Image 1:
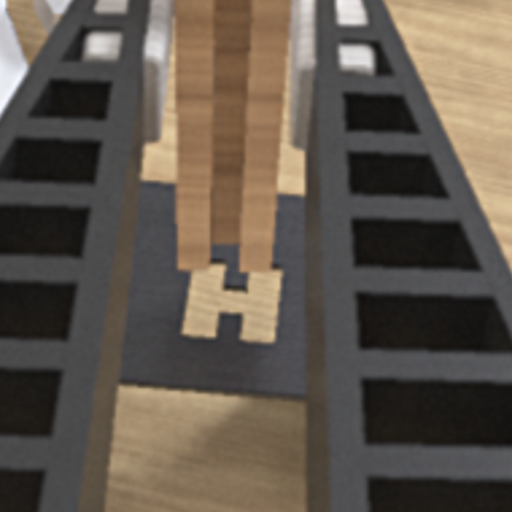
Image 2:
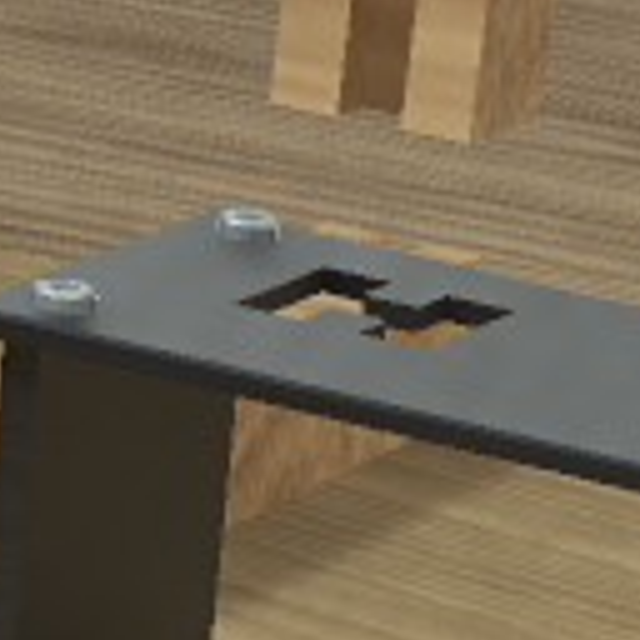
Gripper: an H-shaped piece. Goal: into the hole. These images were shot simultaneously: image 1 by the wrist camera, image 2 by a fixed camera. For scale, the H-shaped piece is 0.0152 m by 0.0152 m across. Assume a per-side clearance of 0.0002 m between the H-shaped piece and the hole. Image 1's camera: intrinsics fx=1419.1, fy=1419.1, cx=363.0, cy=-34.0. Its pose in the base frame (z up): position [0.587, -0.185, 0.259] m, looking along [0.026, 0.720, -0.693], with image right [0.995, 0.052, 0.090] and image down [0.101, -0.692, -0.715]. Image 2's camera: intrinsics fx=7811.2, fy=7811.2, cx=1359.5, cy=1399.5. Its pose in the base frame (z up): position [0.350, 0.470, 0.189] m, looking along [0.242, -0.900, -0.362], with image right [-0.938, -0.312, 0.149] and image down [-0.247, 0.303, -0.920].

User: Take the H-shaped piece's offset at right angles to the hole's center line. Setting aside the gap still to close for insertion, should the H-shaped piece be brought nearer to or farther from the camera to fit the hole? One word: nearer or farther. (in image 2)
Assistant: farther
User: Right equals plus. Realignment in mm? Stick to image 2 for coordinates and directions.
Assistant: -0.6 mm
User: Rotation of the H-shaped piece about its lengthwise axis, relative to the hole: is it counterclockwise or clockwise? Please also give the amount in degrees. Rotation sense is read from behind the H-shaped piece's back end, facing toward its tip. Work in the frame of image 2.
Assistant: counterclockwise, 4.6°
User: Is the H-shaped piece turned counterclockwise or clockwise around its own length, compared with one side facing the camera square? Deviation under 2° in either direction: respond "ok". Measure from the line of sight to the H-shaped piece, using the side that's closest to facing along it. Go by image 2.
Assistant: clockwise
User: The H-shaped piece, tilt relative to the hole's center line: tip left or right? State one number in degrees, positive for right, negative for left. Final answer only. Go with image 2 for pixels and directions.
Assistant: -1.1
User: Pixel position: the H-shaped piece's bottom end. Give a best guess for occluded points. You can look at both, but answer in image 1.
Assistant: (226, 231)
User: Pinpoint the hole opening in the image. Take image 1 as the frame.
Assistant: (233, 298)
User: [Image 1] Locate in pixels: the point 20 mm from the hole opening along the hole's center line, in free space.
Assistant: (236, 231)
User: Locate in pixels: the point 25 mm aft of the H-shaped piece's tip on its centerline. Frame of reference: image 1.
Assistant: (229, 143)
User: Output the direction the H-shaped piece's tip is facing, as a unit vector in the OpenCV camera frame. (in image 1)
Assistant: [-0.09, 0.68, 0.73]
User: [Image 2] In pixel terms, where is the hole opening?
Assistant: (375, 307)
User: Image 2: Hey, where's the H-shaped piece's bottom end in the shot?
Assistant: (405, 110)
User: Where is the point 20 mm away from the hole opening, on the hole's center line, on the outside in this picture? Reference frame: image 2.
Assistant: (403, 40)
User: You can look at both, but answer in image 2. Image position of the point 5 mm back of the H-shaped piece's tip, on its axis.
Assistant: (413, 41)
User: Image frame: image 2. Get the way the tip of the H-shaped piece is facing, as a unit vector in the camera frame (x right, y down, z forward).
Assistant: [-0.16, 0.93, 0.32]
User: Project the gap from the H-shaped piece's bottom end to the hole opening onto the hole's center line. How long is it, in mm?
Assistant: 15.7 mm
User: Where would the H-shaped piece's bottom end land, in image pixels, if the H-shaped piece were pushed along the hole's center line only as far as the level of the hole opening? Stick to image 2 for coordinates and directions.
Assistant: (382, 320)
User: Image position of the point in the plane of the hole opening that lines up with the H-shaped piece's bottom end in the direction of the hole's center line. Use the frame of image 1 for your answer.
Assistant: (224, 283)
